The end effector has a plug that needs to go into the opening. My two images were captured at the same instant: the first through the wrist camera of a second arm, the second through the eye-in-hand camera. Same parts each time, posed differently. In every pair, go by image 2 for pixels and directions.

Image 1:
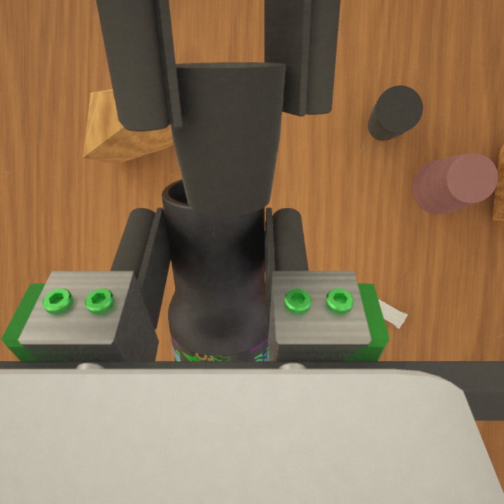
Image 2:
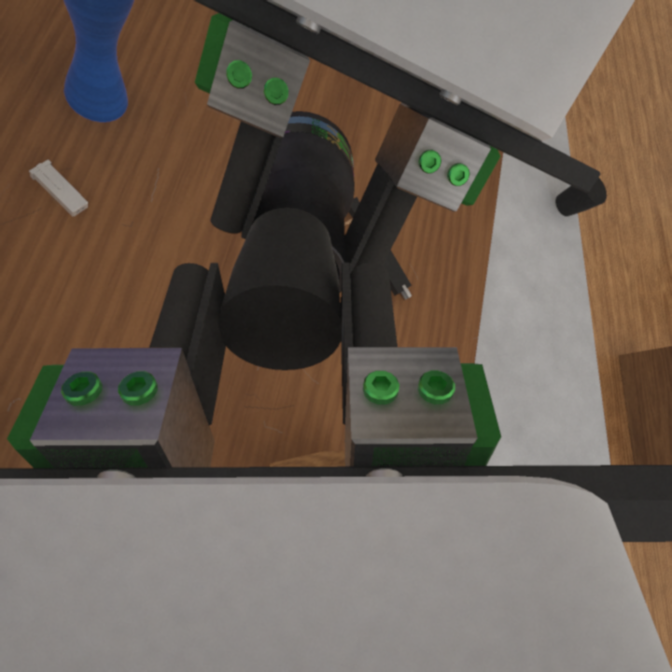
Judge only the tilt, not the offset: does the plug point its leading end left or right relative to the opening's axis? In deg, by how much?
1° right

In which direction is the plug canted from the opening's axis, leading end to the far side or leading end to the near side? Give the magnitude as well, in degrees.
1° to the far side

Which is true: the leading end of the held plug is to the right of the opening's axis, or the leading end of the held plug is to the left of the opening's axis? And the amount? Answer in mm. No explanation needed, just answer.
2 mm left

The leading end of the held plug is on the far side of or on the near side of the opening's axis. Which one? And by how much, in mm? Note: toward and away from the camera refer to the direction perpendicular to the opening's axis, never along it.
11 mm to the near side
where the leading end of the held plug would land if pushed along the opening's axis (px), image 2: [289, 241]
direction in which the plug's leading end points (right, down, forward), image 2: [0.00, -0.74, 0.67]

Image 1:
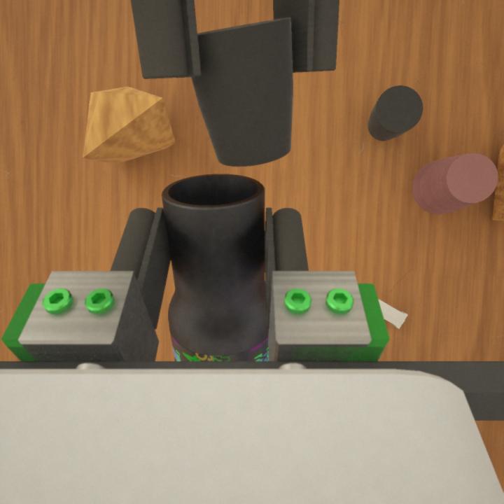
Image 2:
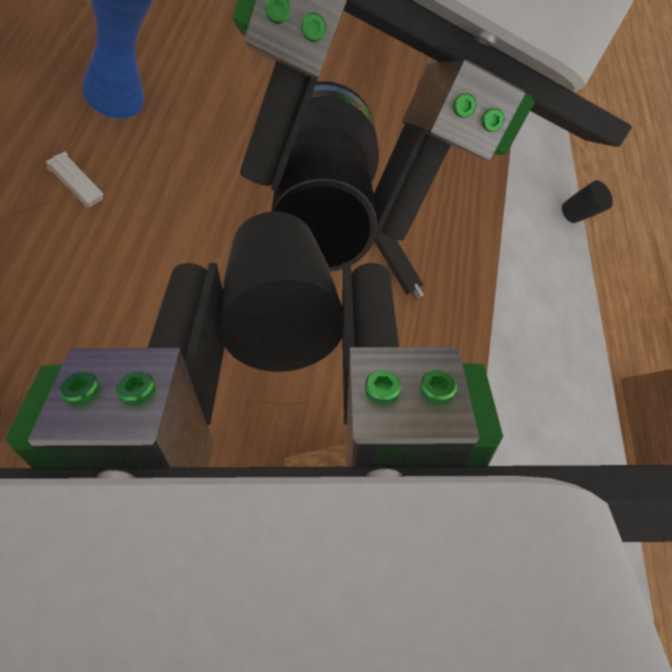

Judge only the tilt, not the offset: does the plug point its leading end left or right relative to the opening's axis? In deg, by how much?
8° left

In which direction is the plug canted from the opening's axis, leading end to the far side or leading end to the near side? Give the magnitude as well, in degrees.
1° to the far side

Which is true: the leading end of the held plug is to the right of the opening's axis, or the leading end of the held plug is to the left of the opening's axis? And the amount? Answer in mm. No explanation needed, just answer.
12 mm left
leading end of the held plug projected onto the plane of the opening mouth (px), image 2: [276, 229]
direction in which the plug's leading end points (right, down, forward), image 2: [-0.16, -0.69, 0.70]

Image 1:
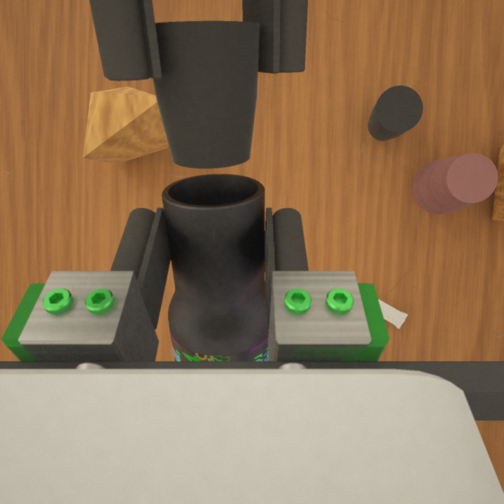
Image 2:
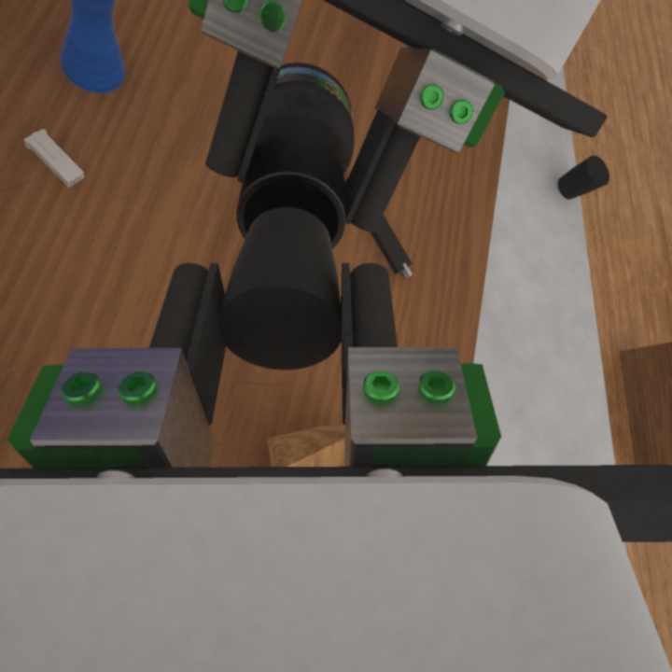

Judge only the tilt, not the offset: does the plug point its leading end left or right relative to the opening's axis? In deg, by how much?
0°

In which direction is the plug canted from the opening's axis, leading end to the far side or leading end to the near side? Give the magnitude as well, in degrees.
0°

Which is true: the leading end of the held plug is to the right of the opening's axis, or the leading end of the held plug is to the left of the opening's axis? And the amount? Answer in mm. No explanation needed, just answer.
0 mm

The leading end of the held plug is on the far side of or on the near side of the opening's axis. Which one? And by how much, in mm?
0 mm
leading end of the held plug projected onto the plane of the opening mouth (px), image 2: [291, 221]
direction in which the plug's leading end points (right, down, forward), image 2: [-0.01, -0.75, 0.66]

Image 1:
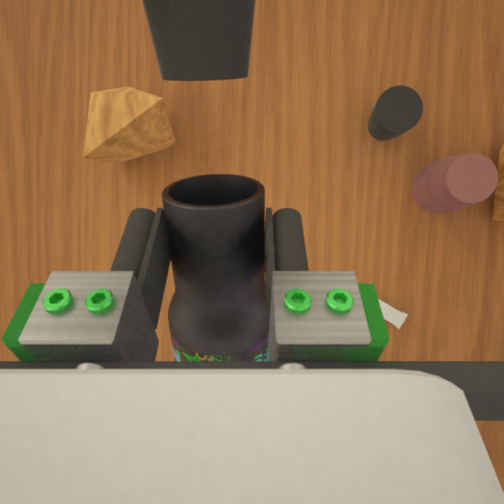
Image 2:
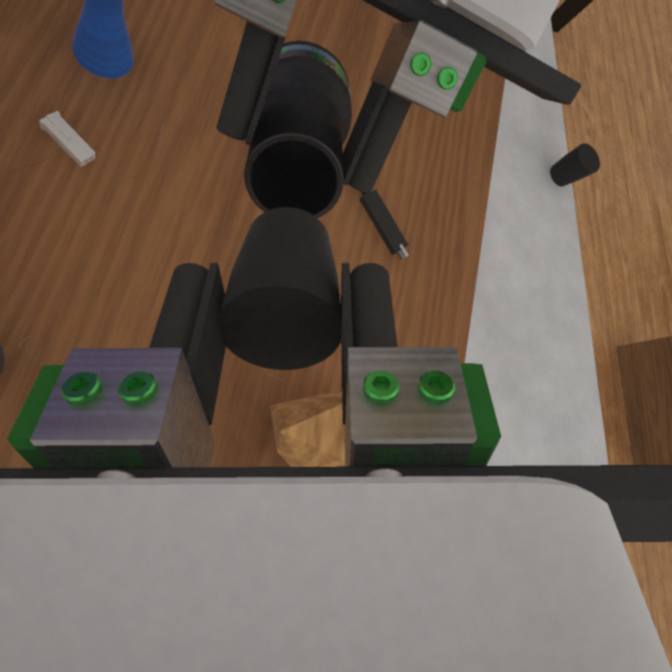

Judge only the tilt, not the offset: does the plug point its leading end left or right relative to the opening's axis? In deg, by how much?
0°

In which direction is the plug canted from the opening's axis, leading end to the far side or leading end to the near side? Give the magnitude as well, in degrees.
0°

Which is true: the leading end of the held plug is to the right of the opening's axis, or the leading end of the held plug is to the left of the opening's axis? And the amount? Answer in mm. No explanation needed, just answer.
0 mm

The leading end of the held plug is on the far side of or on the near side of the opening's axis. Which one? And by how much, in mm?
0 mm
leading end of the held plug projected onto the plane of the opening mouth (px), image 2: [294, 182]
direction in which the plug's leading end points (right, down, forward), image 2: [-0.01, -0.75, 0.66]

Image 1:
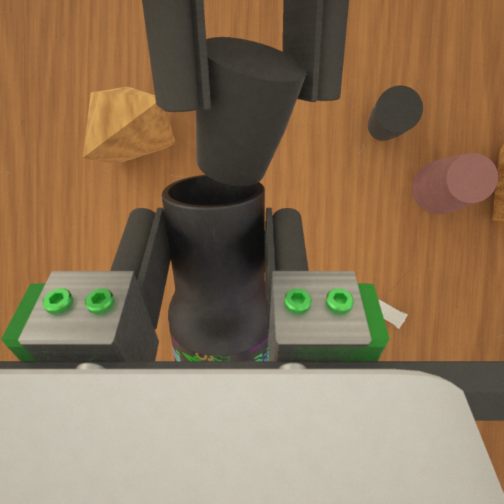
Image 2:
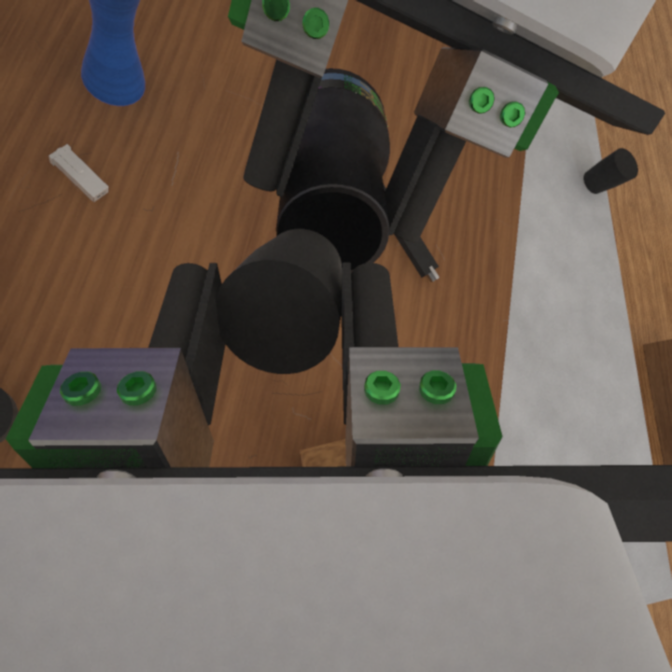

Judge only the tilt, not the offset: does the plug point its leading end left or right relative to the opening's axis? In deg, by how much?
8° right

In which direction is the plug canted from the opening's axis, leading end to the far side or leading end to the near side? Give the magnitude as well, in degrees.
20° to the far side

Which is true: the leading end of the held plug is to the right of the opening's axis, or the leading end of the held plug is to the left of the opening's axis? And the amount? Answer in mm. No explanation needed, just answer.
7 mm left

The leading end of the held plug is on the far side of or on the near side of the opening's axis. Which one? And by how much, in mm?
7 mm to the far side
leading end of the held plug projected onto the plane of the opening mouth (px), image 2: [302, 258]
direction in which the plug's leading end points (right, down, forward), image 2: [0.12, -0.48, 0.87]

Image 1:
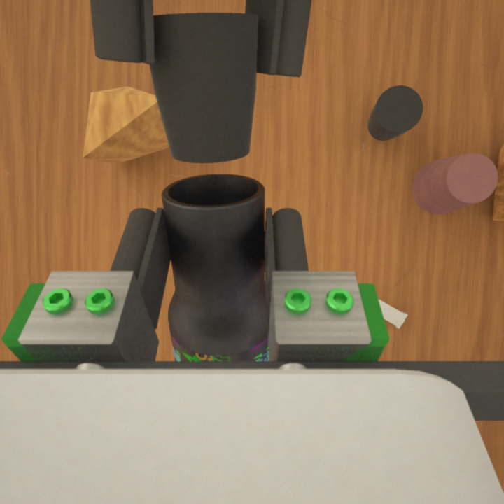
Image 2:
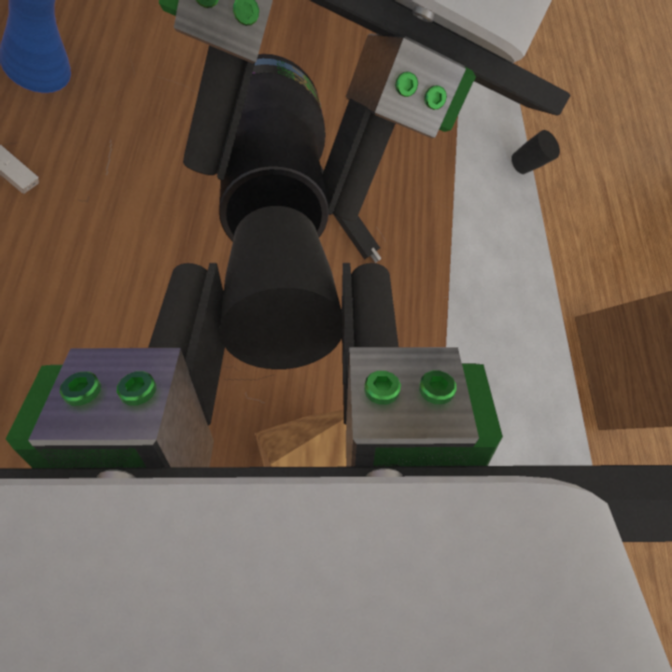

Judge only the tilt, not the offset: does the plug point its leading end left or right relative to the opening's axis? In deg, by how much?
0°

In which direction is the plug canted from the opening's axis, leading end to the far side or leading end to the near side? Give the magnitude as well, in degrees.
0°

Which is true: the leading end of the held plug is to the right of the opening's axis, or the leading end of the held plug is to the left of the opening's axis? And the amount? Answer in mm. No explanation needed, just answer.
0 mm

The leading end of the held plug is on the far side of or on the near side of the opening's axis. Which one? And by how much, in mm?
0 mm
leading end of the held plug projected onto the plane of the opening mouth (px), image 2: [274, 216]
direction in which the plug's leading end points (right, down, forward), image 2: [-0.13, -0.76, 0.64]
